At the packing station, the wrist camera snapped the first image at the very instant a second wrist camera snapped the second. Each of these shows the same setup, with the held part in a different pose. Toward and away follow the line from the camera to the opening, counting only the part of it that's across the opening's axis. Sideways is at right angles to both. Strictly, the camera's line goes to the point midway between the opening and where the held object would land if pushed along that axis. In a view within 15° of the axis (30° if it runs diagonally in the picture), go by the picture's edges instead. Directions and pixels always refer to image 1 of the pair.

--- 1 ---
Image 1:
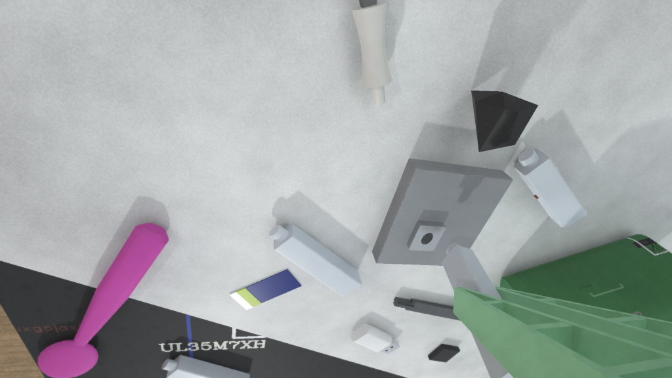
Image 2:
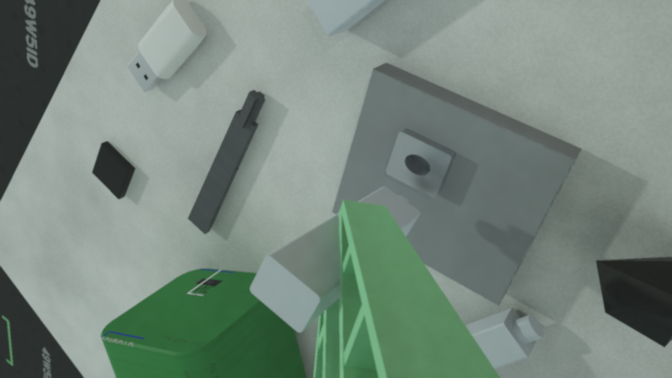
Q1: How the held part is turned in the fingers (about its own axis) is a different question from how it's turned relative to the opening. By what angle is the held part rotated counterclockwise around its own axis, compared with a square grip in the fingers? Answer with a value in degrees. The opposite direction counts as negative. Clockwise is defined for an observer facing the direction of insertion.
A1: -7.0
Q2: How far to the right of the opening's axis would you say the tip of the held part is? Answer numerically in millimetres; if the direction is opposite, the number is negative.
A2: +8.1
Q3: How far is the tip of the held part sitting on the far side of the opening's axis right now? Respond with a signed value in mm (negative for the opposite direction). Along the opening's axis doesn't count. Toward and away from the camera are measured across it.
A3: +5.2
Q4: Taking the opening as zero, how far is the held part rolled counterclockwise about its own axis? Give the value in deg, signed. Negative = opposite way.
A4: -8.8

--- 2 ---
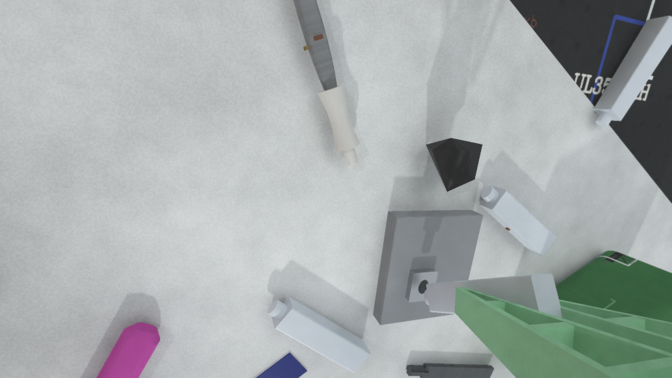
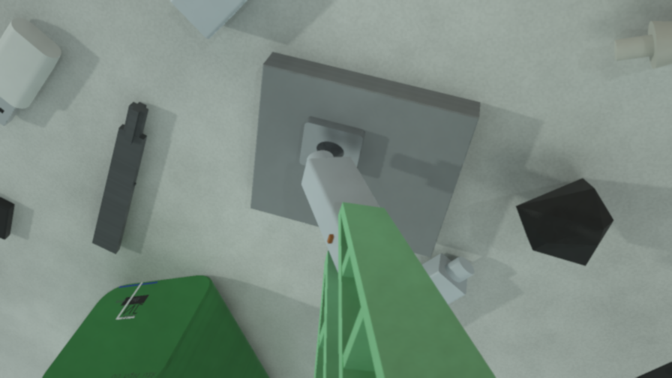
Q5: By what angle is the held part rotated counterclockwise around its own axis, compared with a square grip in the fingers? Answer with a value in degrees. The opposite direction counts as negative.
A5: +1.3
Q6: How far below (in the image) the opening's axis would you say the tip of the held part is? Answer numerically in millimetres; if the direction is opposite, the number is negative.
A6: +2.0
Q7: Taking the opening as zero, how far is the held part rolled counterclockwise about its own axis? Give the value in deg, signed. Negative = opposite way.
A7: -3.7

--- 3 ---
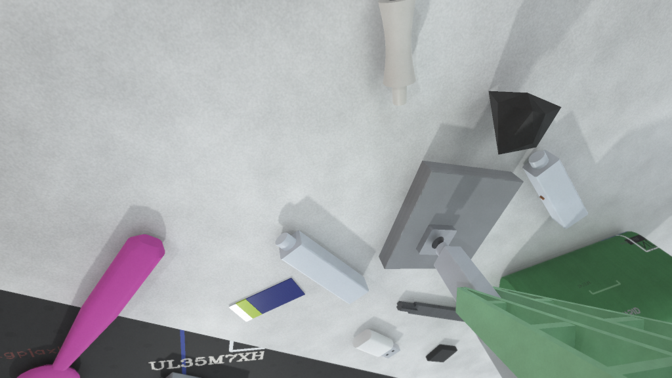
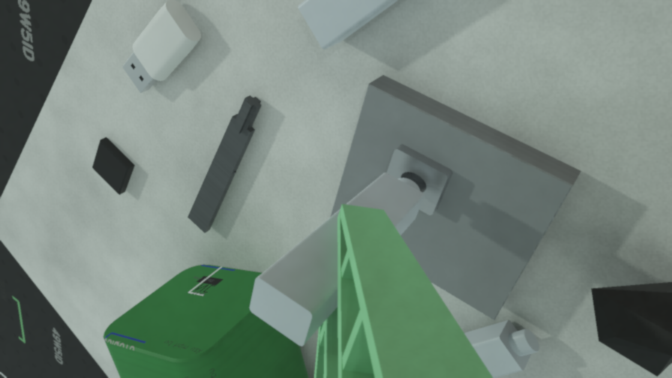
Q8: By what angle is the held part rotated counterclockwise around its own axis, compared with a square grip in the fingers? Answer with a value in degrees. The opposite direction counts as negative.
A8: 0.0
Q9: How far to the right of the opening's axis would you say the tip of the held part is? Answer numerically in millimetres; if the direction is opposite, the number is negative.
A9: 0.0
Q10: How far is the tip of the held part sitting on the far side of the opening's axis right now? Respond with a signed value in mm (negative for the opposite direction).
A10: 0.0
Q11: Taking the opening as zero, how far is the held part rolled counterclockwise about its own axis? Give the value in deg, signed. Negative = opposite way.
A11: 0.0

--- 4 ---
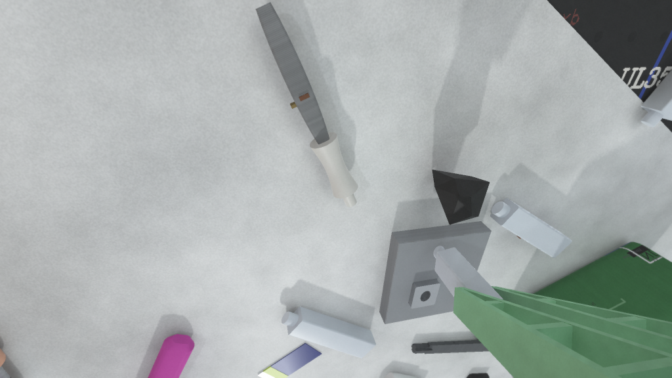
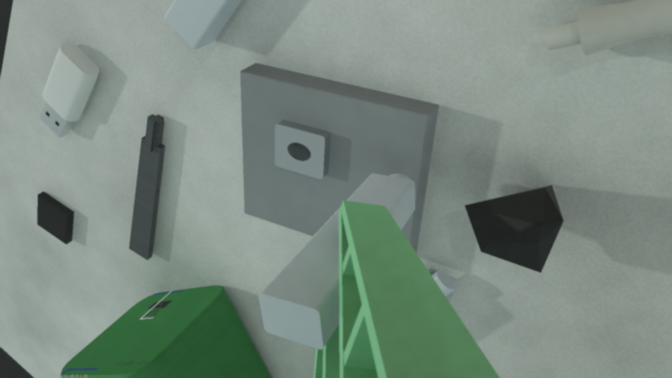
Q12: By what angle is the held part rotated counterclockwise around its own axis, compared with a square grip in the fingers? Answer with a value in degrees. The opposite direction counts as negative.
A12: +18.7
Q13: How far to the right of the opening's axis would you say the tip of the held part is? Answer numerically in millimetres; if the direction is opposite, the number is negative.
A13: +18.2
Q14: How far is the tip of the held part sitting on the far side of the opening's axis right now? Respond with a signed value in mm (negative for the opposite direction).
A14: -27.2
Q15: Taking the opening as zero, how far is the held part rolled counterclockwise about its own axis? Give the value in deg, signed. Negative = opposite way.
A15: +7.3

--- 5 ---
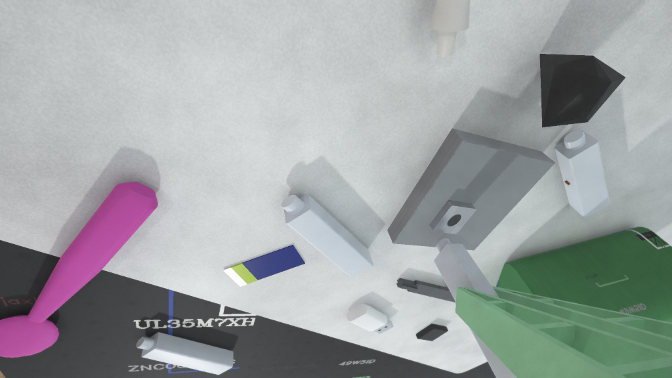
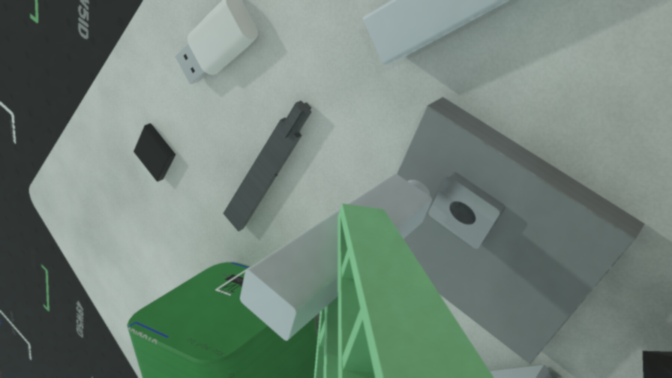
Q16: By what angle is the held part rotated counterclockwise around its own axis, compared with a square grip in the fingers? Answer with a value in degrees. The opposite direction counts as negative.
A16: -1.7
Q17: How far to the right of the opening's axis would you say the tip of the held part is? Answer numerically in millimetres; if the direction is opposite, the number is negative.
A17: -10.0
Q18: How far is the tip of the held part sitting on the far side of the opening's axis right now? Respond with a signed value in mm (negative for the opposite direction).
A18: +8.1
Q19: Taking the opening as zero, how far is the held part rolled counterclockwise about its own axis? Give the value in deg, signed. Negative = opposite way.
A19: +2.2

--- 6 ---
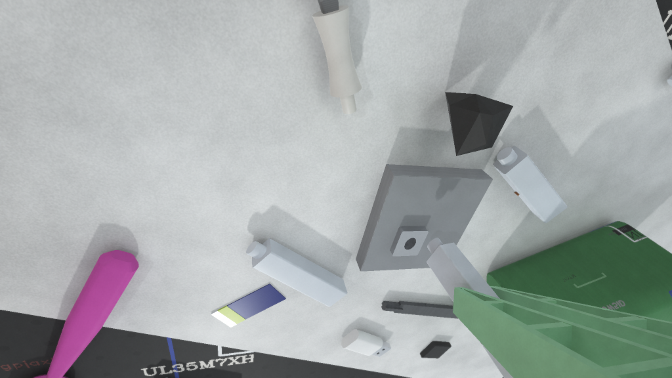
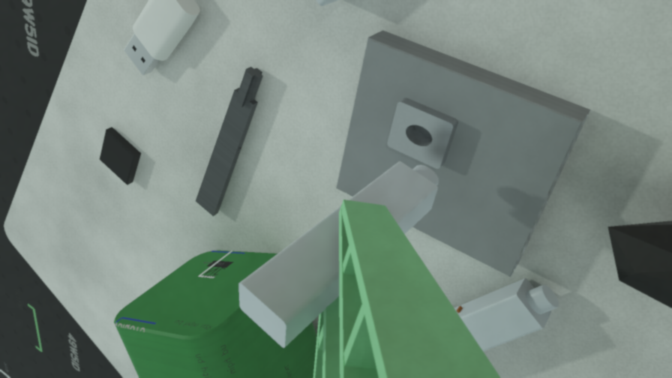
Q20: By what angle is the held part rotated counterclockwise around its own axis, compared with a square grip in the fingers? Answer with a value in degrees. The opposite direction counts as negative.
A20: -0.9
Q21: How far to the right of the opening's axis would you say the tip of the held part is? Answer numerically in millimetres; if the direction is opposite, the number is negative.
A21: +9.3
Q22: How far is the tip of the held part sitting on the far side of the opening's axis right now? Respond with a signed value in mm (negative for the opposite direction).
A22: -1.9
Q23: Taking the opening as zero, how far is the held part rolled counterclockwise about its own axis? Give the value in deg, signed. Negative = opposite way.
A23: -3.5
